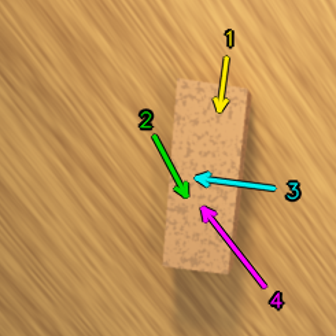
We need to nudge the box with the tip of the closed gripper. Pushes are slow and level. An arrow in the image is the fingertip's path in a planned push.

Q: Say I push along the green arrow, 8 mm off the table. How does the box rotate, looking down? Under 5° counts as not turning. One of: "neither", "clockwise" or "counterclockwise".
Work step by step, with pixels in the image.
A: The push goes from (154, 136) to (186, 195).
In the image, it goes mostly down.
The center of mass is at (207, 179).
The push's line passes left of the center of mass.
Pushing down, left of the center of mass, turns it counterclockwise.
Answer: counterclockwise
